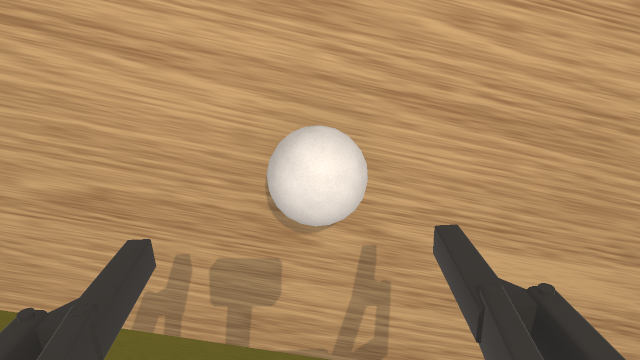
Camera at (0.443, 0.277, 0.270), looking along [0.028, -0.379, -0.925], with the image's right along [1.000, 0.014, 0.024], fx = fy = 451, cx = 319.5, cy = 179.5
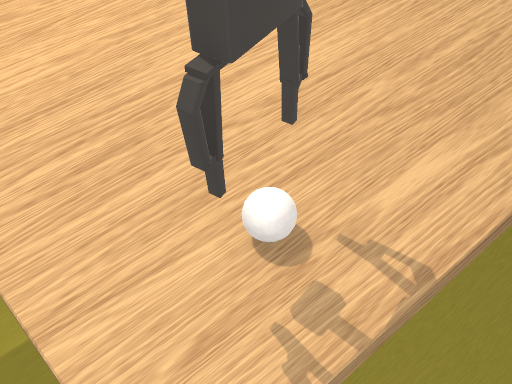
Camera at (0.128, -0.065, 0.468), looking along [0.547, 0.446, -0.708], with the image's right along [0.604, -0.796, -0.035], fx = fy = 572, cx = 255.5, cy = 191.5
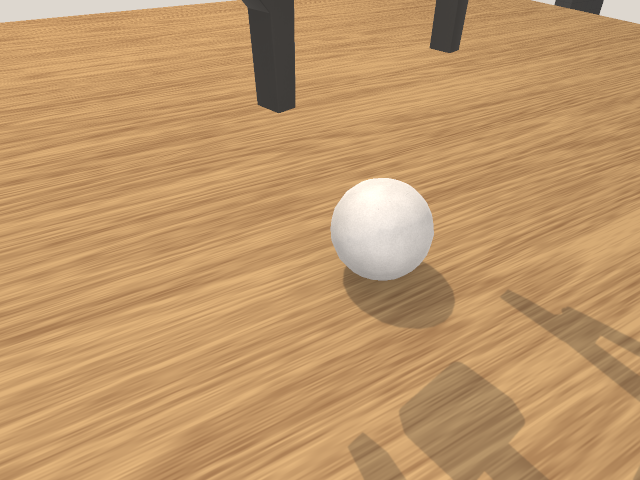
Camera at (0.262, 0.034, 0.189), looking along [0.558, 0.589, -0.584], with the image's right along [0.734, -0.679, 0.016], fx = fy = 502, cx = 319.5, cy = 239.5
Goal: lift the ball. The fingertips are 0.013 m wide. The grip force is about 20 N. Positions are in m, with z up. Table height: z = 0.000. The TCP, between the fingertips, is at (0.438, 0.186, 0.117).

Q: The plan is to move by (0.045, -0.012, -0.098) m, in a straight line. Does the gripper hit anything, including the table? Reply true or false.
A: true

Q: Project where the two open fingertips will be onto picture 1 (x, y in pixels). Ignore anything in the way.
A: (282, 183) and (463, 175)

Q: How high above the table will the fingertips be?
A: 0.020 m

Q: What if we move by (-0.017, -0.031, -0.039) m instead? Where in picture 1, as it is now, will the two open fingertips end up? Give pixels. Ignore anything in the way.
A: (153, 265) and (373, 254)

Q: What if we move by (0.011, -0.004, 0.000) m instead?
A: (182, 262) and (458, 249)
